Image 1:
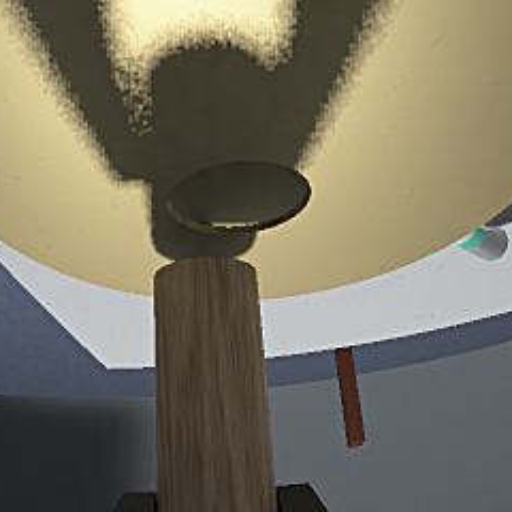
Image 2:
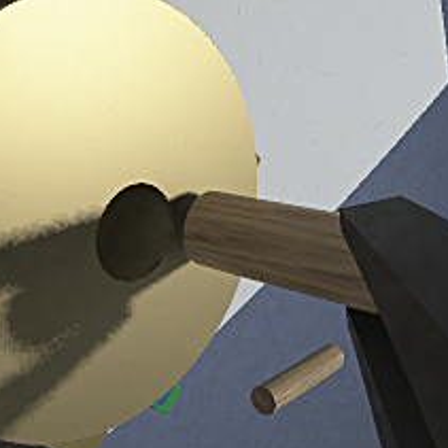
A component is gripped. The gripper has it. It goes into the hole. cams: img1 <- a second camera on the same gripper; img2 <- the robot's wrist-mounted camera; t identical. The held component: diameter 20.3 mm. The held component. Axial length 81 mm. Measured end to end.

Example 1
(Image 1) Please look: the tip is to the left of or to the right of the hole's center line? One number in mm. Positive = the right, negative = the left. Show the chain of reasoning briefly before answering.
Tip at (205, 276), hole at (239, 201)
Gap along the axis ≈ 5.9 mm
Pushed straight in, it lands at (204, 250)
Its miss has a component of 38.6 px to the left
Scale that way ≈ 5.29 px/mm
Offset = 38.6 / 5.29 = 7.3 mm
Final answer: -7.3

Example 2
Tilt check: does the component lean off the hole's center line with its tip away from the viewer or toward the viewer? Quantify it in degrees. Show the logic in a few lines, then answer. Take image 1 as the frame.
If it were straight, the component would be seen about 66° from end-on
It's seen about 69° from end-on
Its tail end leans 69 - 66 = 3° away from the viewer, so its tip points toward the viewer
Final answer: toward, 3 deg

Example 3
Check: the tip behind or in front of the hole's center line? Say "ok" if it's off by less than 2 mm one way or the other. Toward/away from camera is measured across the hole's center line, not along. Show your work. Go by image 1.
Image 1: tip at (205, 276), hole at (239, 201)
Image 2: tip at (209, 228), hole at (136, 233)
Let g be the gap along the axis, d the offset away from image 1's camera, and s the offset to the right in image 1
s ≈ -7.3 mm
In image 1 it looks 14.6 mm out along the axis: 0.86 g + 0.51 d + 0.02 s = 14.6
In image 2 it looks -7.2 mm across the axis (down is positive): -0.66 d - 0.75 s = -7.2
Solving: g = 5.8 mm, d = 19.2 mm
Final answer: behind
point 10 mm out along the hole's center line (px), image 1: (244, 251)
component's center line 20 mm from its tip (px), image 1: (210, 373)
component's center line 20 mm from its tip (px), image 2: (270, 242)
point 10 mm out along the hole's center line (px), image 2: (163, 242)
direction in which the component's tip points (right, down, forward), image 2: [-0.70, -0.12, 0.70]
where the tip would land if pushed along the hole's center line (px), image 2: (193, 223)
